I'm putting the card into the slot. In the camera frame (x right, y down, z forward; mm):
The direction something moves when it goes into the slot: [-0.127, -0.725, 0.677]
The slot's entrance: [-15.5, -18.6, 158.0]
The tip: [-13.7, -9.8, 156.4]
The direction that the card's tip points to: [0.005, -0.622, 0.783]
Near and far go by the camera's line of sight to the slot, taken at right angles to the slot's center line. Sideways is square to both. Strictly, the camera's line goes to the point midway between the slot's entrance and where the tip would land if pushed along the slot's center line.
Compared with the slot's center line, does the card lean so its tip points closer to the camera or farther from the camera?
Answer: Farther
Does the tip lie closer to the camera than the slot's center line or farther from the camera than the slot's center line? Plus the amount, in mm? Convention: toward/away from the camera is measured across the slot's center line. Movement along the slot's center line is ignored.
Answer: 4.9 mm farther
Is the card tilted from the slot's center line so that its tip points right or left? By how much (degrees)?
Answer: 7 deg right
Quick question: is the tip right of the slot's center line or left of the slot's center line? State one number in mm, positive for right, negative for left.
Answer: 0.8
